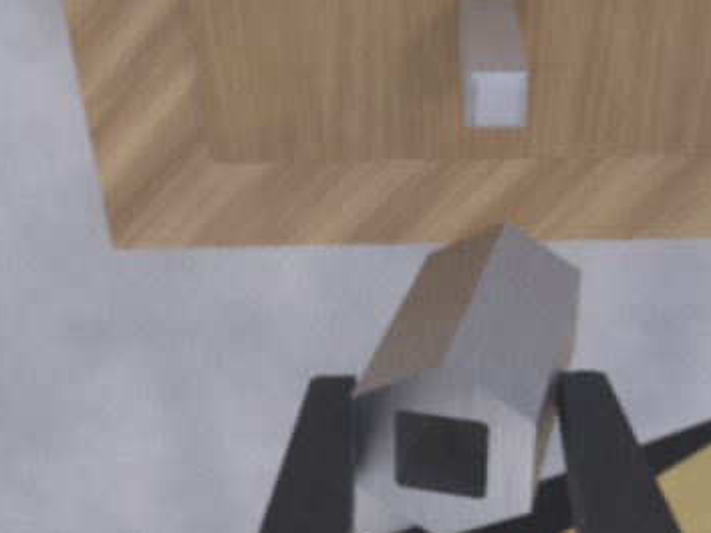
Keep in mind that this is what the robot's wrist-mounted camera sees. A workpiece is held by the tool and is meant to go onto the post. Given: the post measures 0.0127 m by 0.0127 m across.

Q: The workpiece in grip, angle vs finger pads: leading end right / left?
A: Right

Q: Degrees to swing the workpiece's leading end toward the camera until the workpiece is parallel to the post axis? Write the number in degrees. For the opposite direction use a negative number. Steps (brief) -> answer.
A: Leading end at [502, 300]
30 mm back along its center line: [464, 395]
If it were straight, that would be at [516, 417]
The difference has a component of 22.8 px toward the camera
At about 5.15 px/mm, that's 22.8 / 5.15 = 4.4 mm
Its tail end leans asin(4.4 / 30) = 8° that way, so its leading end points away from the camera
Final answer: 8

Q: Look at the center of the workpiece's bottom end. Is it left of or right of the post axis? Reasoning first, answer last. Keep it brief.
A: Leading end at [502, 300], post at [497, 104]
Gap along the axis ≈ 68.3 mm
Pushed straight on, it lands at [480, 115]
Its miss has a component of 18.3 px left
Scale that way ≈ 4.74 px/mm
Offset = 18.3 / 4.74 = 3.9 mm
Final answer: Left

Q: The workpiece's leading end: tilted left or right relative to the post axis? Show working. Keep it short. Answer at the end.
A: Leading end at [502, 300]
30 mm back along its center line: [464, 395]
If it were straight, that would be at [516, 417]
The difference has a component of 48.3 px left
At about 6.78 px/mm, that's 48.3 / 6.78 = 7.1 mm
Its tail end leans asin(7.1 / 30) = 14° that way, so its leading end points right
Final answer: Right

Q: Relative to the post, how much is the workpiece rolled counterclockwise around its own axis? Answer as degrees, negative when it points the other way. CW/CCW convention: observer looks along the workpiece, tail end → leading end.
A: 0

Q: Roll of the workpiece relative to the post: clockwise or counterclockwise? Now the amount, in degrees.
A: 0 degrees

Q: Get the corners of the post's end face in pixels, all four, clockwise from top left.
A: [472, 81], [523, 80], [521, 126], [472, 127]

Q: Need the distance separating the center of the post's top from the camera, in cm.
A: 25.7 cm

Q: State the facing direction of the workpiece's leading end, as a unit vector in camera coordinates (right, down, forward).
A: [0.25, -0.53, 0.81]
